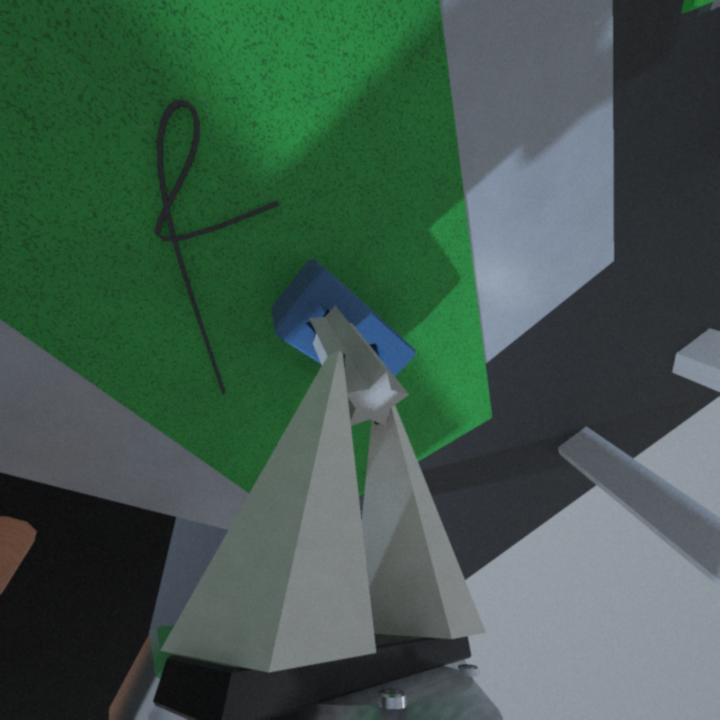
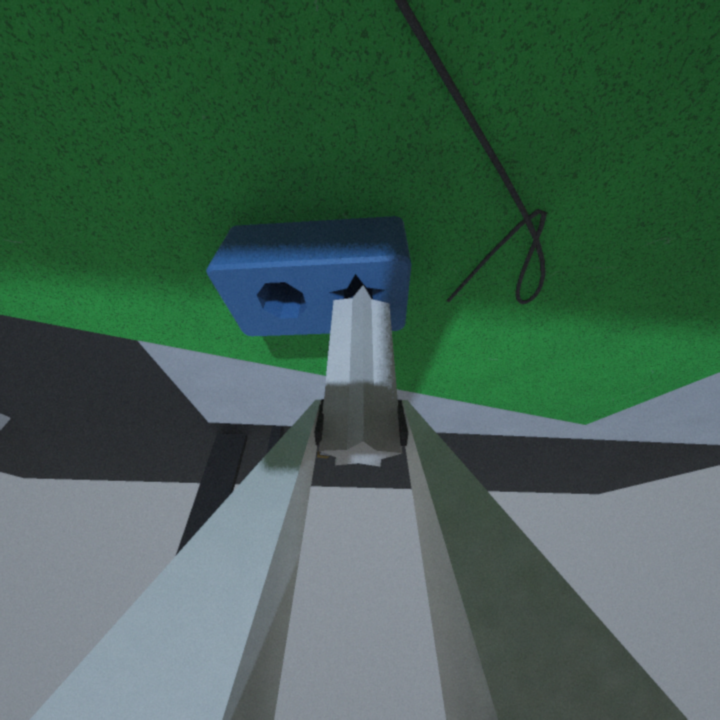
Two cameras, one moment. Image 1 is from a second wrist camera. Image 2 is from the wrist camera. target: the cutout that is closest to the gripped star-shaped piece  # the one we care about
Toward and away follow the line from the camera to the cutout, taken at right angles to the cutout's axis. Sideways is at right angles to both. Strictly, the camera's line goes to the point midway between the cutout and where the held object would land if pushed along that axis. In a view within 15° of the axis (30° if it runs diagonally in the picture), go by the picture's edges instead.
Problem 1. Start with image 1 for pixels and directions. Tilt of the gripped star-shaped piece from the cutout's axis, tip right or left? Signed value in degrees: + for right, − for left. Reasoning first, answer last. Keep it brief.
Tip at (330, 327)
50 mm back along its center line: (352, 365)
If it were straight, that would be at (352, 365)
The difference has a component of 0.0 px right
At about 1.91 px/mm, that's 0.0 / 1.91 = 0.0 mm
Its rear end leans asin(0.0 / 50) = 0° that way
=> 0
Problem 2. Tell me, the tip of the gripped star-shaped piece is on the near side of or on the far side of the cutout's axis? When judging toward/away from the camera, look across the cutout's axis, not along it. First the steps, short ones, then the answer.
Image 1: tip at (330, 327), cutout at (327, 329)
Image 2: tip at (361, 308), cutout at (357, 298)
Let g be the gap along the axis, d the offset away from image 1's camera, and s the offset to the right in image 1
s ≈ 2.2 mm
In image 1 it looks 0.0 mm out along the axis: 0.45 g + 0.89 d - 0.01 s = 0.0
In image 2 it looks 5.7 mm out along the axis: 0.65 g - 0.22 d + 0.73 s = 5.7
Solving: g = 5.4 mm, d = -2.7 mm
=> Near side
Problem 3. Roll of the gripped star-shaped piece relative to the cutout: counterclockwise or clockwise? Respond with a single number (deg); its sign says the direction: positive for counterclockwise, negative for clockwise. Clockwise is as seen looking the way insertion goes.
-7
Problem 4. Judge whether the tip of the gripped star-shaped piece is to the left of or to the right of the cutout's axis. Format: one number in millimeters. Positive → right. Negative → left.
2.2
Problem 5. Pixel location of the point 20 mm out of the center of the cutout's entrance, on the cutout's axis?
(334, 342)
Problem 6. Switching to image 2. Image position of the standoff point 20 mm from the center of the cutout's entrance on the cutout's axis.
(357, 323)
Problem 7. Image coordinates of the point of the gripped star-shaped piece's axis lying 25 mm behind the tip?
(360, 342)
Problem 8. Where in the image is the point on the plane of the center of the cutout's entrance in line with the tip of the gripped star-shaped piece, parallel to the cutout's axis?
(361, 302)
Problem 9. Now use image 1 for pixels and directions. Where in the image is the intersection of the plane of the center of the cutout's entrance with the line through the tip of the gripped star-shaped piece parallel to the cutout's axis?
(328, 324)
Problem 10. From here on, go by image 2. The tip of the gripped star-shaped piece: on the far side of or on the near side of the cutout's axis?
Far side
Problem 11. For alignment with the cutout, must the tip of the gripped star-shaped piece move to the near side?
Yes
